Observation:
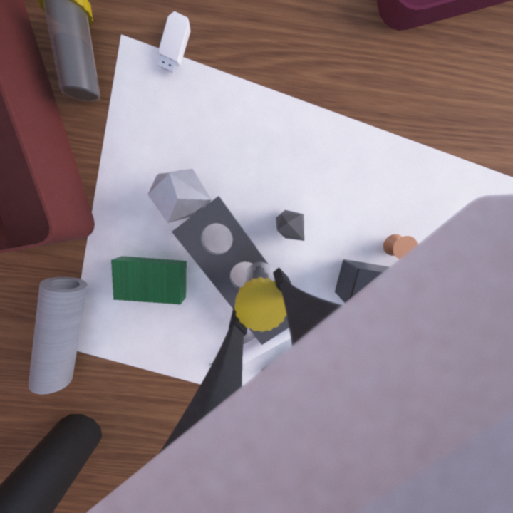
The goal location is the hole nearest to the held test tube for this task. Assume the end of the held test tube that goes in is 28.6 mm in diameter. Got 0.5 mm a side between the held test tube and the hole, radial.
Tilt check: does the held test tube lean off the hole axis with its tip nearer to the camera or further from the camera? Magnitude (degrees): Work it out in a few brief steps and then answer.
If it were straight, the held test tube would be seen about 17° from end-on
It's seen about 17° from end-on
Its rear end leans 17 - 17 = 0°
Answer: 0°
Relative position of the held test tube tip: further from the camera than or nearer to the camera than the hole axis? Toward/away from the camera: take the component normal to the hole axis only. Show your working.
Tip at x=259, y=275, hole at x=245, y=276
Gap along the axis ≈ 1.4 mm
Pushed straight in, it lands at x=259, y=275
Its miss has a component of 1.9 px nearer to the camera
Scale that way ≈ 0.98 px/mm
Offset = 1.9 / 0.98 = 1.9 mm
Answer: Nearer
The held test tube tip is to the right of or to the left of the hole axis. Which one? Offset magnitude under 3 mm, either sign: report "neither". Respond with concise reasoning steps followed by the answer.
Tip at x=259, y=275, hole at x=245, y=276
Gap along the axis ≈ 1.4 mm
Pushed straight in, it lands at x=259, y=275
Its miss has a component of 14.5 px to the right
Scale that way ≈ 1.03 px/mm
Offset = 14.5 / 1.03 = 14.1 mm
Answer: Right
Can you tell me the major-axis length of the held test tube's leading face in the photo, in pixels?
27
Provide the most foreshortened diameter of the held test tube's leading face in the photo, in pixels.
25
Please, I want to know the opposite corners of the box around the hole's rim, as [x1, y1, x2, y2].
[230, 261, 260, 291]
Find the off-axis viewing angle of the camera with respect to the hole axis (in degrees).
17
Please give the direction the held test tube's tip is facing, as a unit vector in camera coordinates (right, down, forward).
[0.00, -0.21, 0.98]
